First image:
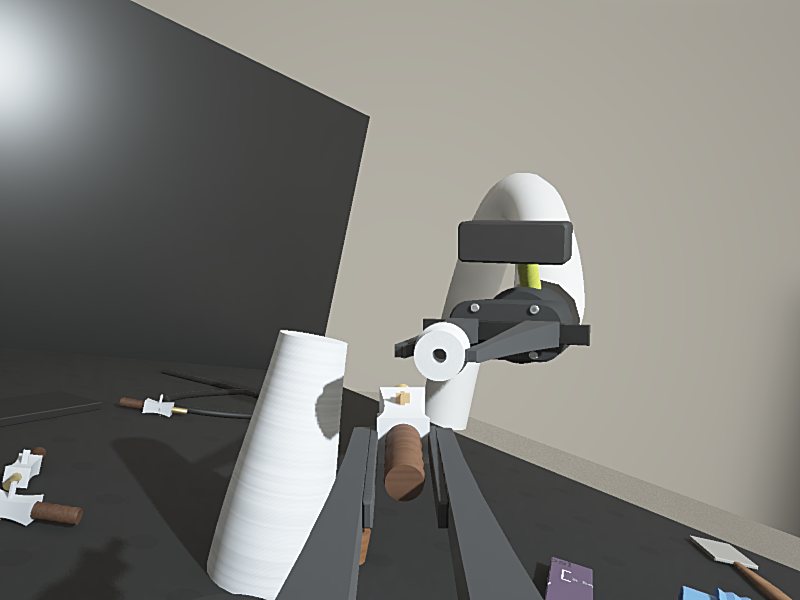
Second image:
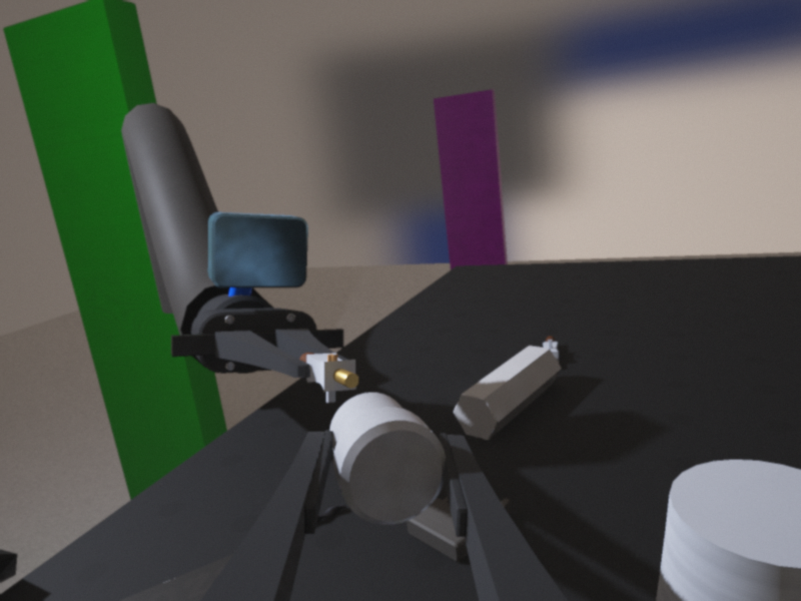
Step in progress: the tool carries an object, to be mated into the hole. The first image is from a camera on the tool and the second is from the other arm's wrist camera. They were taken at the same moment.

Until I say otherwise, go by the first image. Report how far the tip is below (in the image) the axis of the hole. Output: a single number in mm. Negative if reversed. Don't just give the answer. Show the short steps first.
Tip at [401, 392], hole at [439, 355]
Gap along the axis ≈ 53.4 mm
Pushed straight in, it lands at [421, 365]
Its miss has a component of 9.8 px down in the image
Scale that way ≈ 2.74 px/mm
Offset = 9.8 / 2.74 = 3.6 mm
So: +3.6

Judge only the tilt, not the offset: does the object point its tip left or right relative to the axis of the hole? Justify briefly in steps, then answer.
Tip at [401, 392]
50 mm back along its center line: [404, 474]
If it were straight, that would be at [365, 440]
The difference has a component of 37.8 px right
At about 5.23 px/mm, that's 37.8 / 5.23 = 7.2 mm
Its rear end leans asin(7.2 / 50) = 8° that way, so its tip points left
So: left

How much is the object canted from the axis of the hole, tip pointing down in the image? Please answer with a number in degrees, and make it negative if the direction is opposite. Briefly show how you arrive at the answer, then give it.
Tip at [401, 392]
50 mm back along its center line: [404, 474]
If it were straight, that would be at [365, 440]
The difference has a component of 33.5 px down in the image
At about 5.25 px/mm, that's 33.5 / 5.25 = 6.4 mm
Its rear end leans asin(6.4 / 50) = 7° that way, so its tip points up in the image
So: -7
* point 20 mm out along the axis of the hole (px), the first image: [434, 363]
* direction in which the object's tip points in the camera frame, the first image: [-0.01, -0.15, 0.99]
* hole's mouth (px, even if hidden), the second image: [369, 431]
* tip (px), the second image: [351, 380]
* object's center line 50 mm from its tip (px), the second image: [310, 362]
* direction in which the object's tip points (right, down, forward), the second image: [0.41, 0.02, -0.91]
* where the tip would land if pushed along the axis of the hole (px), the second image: [395, 444]
